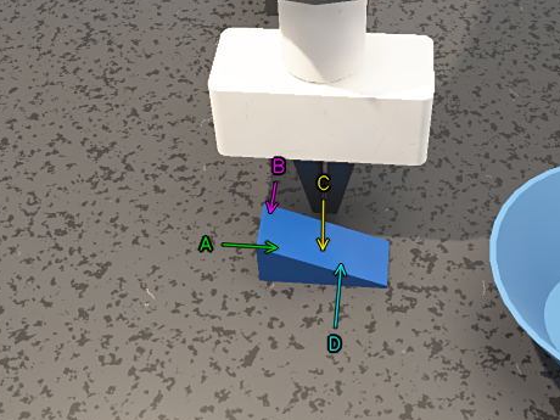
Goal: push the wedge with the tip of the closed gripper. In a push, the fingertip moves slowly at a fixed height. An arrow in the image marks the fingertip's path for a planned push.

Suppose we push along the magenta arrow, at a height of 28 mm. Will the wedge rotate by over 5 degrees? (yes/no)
yes
